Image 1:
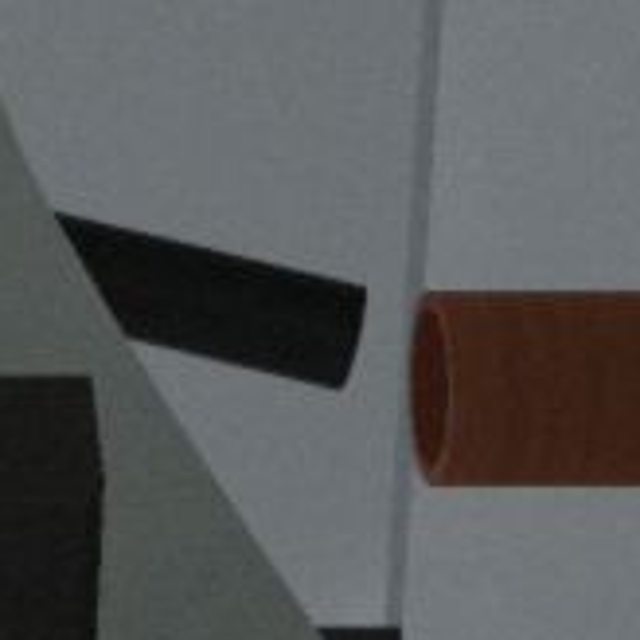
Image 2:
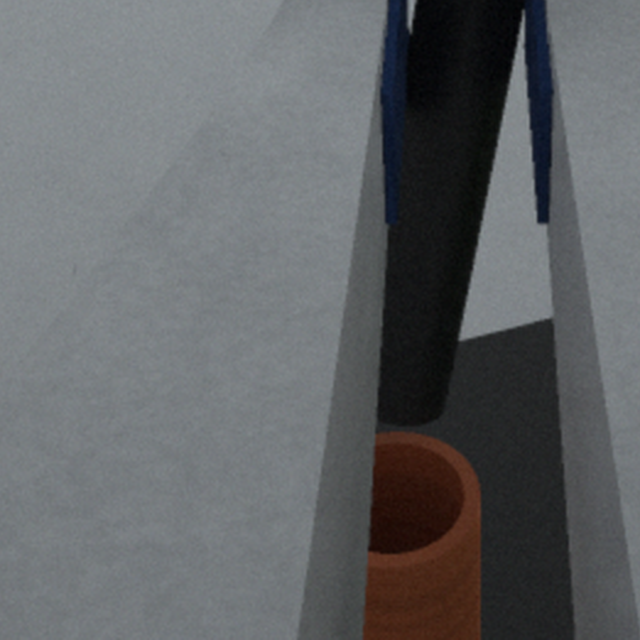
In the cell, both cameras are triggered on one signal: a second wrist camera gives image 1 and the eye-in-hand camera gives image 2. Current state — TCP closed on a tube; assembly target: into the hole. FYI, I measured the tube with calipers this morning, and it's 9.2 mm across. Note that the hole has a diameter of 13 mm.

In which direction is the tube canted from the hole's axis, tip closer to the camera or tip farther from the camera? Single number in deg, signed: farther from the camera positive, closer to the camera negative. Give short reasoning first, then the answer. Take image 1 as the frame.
If it were straight, the tube would be seen about 79° from end-on
It's seen about 83° from end-on
Its rear end leans 83 - 79 = 4° farther from the camera, so its tip points closer to the camera
Final answer: -4

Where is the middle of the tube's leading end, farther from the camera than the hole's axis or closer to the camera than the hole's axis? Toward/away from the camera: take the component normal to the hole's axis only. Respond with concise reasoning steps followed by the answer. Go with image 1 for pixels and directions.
Image 1: tip at (352, 338), hole at (429, 388)
Image 2: tip at (398, 396), hole at (393, 496)
Let g be the gap along the axis, d the offset away from image 1's camera, and s the offset downward in image 1
s ≈ -4.1 mm
In image 1 it looks 6.3 mm out along the axis: 0.97 g + 0.23 d = 6.3
In image 2 it looks 8.9 mm out along the axis: 0.67 g + 0.67 d - 0.33 s = 8.9
Solving: g = 5.0 mm, d = 6.3 mm
Final answer: farther

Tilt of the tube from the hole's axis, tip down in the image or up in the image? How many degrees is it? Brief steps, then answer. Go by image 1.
Tip at (352, 338)
20 mm back along its center line: (122, 282)
If it were straight, that would be at (117, 337)
The difference has a component of 55.7 px up in the image
At about 11.81 px/mm, that's 55.7 / 11.81 = 4.7 mm
Its rear end leans asin(4.7 / 20) = 14° that way, so its tip points down in the image
Final answer: down, 14°

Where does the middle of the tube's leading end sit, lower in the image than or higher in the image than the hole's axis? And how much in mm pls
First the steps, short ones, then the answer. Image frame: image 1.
Tip at (352, 338), hole at (429, 388)
Gap along the axis ≈ 5.0 mm
Pushed straight in, it lands at (411, 338)
Its miss has a component of 49.1 px up in the image
Scale that way ≈ 12.08 px/mm
Offset = 49.1 / 12.08 = 4.1 mm
Final answer: higher, 4.1 mm
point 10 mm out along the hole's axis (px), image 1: (307, 387)
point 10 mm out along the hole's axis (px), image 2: (390, 416)
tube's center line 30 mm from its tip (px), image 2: (451, 107)
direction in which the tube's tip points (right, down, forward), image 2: [-0.17, 0.92, 0.34]
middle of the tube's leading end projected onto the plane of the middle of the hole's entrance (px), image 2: (399, 434)

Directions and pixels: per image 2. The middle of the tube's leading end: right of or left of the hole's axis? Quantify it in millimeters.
right, 0.8 mm
